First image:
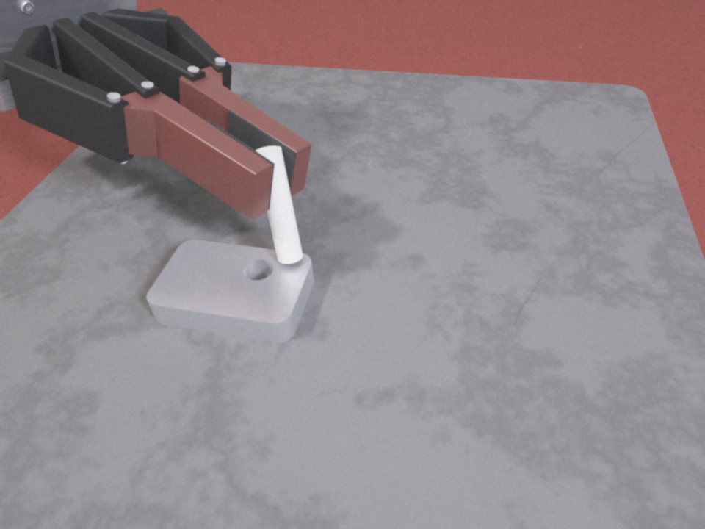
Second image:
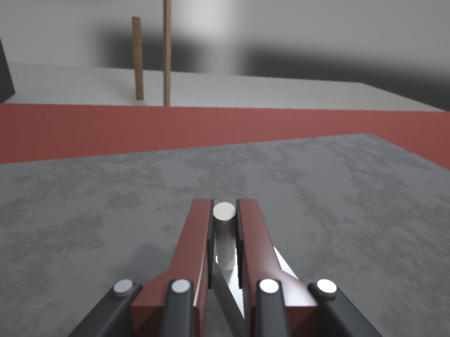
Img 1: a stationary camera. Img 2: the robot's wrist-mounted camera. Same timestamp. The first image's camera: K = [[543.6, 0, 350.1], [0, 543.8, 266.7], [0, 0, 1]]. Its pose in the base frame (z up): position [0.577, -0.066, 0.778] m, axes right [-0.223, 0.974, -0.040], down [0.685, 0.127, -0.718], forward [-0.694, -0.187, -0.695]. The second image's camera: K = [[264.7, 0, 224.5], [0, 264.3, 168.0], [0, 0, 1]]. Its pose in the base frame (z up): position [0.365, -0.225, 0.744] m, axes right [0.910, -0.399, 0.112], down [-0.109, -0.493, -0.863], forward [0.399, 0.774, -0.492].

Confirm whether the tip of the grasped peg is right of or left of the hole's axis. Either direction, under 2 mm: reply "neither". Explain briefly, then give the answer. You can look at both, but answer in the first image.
Lower end at x=290, y=257, hole at x=258, y=269
Gap along the axis ≈ 1.4 mm
Pushed straight in, it lands at x=290, y=259
Its miss has a component of 33.5 px right
Scale that way ≈ 2.4 px/mm
Offset = 33.5 / 2.4 = 14.0 mm
So: Right
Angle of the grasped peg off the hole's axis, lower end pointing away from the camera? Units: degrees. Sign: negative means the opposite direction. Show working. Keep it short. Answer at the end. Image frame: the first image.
If it were straight, the grasped peg would be seen about 48° from end-on
It's seen about 62° from end-on
Its back end leans 62 - 48 = 14° away from the camera, so its lower end points towards the camera
So: -14
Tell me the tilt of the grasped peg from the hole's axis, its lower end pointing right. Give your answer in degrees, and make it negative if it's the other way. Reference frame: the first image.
2
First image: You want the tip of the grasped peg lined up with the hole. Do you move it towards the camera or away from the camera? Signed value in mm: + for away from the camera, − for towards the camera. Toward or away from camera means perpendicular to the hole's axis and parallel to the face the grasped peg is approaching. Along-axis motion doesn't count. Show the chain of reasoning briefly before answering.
The first image: lower end at x=290, y=257, hole at x=258, y=269
The second image: lower end at x=226, y=262, hole at x=248, y=276
Let g be the gap along the axis, d the offset away from the first image's camera, and s the offset to the right in the first image
s ≈ 14.0 mm
In the first image it looks 2.3 mm out along the axis: 0.73 g + 0.68 d - 0.03 s = 2.3
In the second image it looks 3.8 mm out along the axis: 0.64 g - 0.7 d + 0.33 s = 3.8
Solving: g = 1.4 mm, d = 2.5 mm
So: -2.5
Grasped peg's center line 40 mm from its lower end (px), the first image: x=271, y=167
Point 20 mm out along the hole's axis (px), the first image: x=250, y=233
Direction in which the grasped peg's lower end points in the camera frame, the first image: [0.13, 0.86, 0.50]
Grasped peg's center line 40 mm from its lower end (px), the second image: x=224, y=219
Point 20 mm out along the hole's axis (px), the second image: x=254, y=250
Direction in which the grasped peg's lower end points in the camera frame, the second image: [0.03, 0.74, 0.67]
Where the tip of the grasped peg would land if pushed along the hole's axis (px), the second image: x=226, y=263
